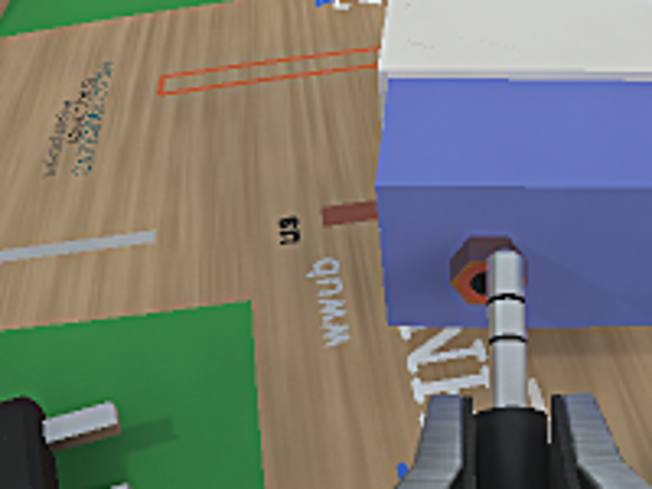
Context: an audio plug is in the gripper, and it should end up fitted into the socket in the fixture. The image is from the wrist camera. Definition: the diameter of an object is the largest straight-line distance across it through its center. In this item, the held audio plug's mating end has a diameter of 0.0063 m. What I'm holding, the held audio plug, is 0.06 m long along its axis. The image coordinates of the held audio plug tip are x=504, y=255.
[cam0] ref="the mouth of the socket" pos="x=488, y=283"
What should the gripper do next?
Tilt the audio plug's rear end 16.4° to the near side, pivoting on its tip. Move the audio plug 3.1 mm left and 9.2 mm to the far side. Then push it straight in.
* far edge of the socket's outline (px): x=489, y=295
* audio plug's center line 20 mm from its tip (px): x=507, y=360
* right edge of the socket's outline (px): x=507, y=282
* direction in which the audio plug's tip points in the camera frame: [0.00, -0.83, 0.56]
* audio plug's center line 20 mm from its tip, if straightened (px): x=508, y=343
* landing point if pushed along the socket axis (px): x=504, y=248
